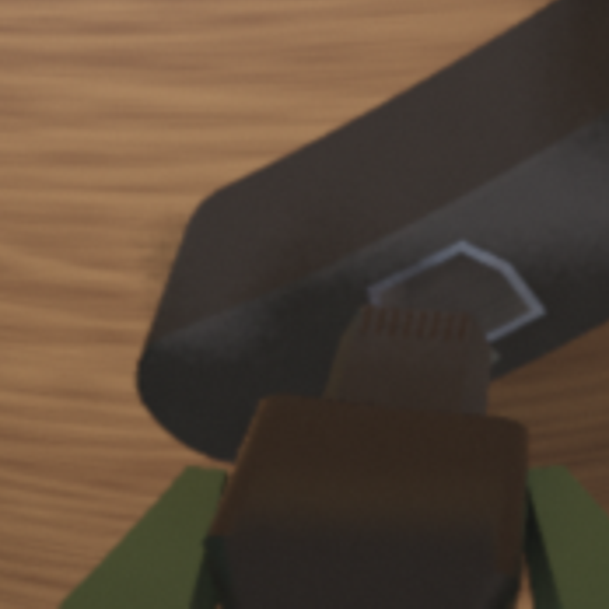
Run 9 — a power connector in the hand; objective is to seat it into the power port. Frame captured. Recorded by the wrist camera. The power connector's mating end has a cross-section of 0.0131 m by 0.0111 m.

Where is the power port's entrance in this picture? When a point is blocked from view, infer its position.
(448, 307)
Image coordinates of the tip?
(416, 350)
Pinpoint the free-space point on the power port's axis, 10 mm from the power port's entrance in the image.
(458, 368)
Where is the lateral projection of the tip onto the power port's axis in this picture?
(460, 377)
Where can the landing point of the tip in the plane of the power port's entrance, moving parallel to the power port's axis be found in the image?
(409, 280)
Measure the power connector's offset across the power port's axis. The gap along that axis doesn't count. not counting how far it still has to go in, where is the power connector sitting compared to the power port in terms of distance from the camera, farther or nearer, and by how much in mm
nearer, 4.2 mm
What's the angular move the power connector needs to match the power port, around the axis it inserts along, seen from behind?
32 degrees counterclockwise
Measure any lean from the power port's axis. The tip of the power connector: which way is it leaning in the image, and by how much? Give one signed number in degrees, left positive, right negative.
-11°
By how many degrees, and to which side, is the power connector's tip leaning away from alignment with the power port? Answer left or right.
11 degrees, right
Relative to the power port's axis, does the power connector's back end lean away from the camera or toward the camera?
Away
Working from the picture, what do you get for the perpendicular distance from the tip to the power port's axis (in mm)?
5.5 mm
